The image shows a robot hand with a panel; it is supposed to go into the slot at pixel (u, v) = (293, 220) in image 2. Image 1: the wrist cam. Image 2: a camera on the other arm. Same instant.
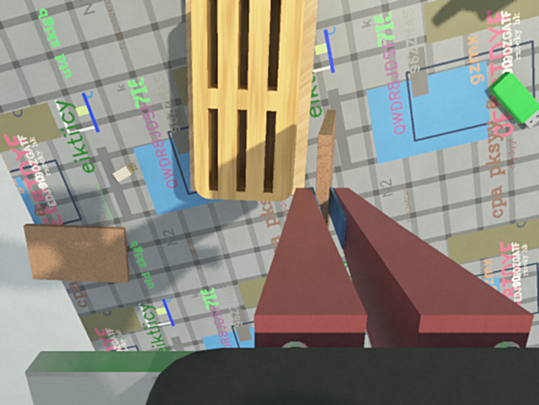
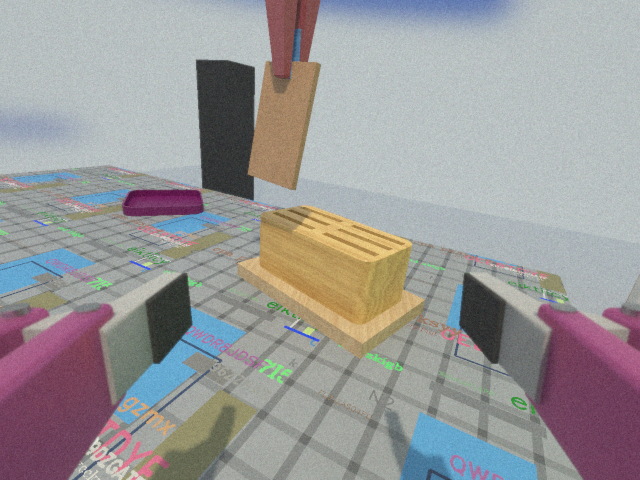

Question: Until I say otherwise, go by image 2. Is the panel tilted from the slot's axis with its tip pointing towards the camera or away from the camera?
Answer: towards
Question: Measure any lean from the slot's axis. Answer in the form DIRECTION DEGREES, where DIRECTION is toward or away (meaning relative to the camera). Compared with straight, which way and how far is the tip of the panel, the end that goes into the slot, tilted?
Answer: toward 5
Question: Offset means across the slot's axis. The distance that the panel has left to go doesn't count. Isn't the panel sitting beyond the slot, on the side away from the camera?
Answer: No
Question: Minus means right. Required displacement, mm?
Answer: -21.4 mm
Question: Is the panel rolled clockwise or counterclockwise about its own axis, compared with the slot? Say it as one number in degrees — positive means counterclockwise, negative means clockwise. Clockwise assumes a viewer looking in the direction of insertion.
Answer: 2
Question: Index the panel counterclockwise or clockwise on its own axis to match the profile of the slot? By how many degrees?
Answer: 2° clockwise
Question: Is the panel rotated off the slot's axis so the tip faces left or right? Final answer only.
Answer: left
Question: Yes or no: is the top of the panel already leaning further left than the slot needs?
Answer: no
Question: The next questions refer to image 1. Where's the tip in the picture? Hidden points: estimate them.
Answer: [329, 158]
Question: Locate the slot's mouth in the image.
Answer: [269, 153]
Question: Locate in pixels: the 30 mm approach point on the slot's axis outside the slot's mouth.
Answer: [269, 164]
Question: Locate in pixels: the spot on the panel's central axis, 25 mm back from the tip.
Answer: [327, 167]
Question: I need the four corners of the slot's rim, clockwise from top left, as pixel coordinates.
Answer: [266, 110], [276, 110], [272, 193], [263, 192]
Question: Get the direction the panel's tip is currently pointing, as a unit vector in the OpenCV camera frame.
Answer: [0.17, -0.31, 0.94]
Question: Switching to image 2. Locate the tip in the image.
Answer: [270, 182]
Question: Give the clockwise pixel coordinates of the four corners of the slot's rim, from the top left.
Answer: [271, 212], [277, 211], [316, 228], [311, 229]
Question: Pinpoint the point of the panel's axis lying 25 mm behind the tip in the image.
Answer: [275, 151]
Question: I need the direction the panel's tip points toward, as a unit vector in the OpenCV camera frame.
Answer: [-0.22, 0.94, 0.26]
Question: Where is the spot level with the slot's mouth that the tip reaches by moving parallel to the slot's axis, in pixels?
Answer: [269, 229]
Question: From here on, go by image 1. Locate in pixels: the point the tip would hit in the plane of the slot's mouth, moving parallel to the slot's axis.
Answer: [321, 143]
